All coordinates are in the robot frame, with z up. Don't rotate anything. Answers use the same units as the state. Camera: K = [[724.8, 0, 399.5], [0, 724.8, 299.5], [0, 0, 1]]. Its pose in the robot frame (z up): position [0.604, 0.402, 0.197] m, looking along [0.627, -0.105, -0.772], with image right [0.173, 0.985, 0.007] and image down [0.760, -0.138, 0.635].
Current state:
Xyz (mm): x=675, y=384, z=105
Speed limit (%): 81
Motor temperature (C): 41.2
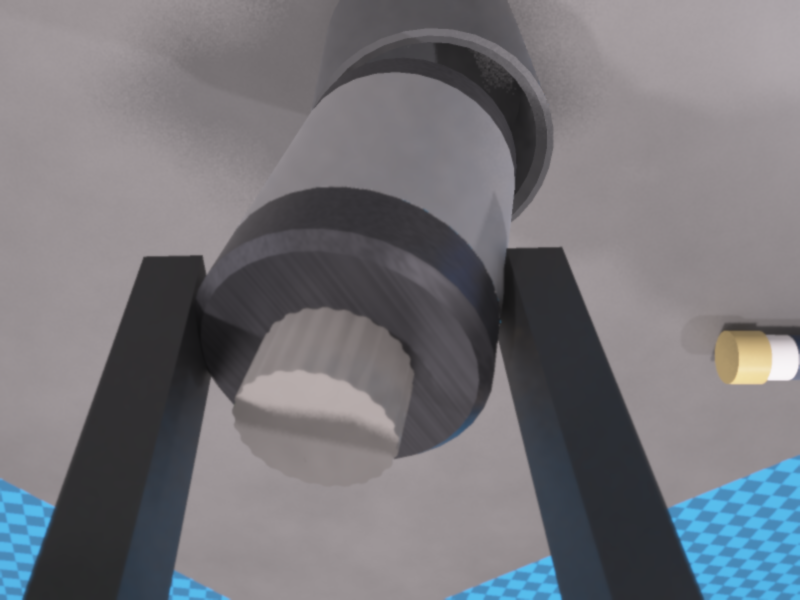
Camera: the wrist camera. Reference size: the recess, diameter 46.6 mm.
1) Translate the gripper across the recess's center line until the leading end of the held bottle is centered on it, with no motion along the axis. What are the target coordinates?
x=678, y=388, z=105

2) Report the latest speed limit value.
81%
